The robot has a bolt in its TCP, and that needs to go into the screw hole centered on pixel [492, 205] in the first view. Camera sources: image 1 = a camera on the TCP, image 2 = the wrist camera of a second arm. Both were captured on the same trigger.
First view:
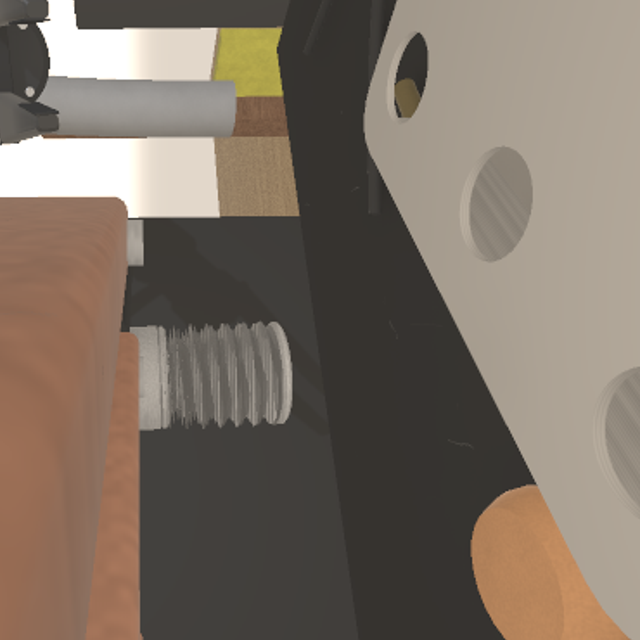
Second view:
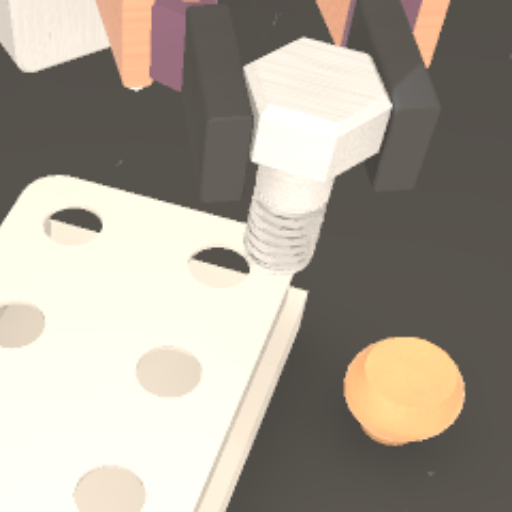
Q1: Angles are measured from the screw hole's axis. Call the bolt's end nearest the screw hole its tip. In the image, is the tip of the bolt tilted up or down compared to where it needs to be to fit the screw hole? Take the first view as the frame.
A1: up
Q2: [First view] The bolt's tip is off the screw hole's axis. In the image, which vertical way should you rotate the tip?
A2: Down
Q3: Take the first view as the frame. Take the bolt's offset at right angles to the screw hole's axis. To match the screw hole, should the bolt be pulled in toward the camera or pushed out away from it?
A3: Pulled in
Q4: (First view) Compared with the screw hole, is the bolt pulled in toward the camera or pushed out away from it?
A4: Pushed out
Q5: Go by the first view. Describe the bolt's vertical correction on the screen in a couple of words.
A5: Move it up
